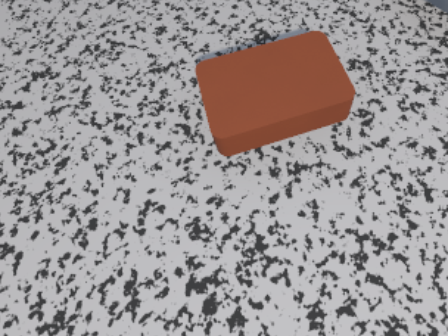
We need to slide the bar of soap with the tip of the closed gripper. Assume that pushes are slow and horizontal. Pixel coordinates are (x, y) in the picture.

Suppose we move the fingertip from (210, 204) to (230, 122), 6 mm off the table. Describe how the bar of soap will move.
It slides, and turns clockwise by about 15° (seen from above).
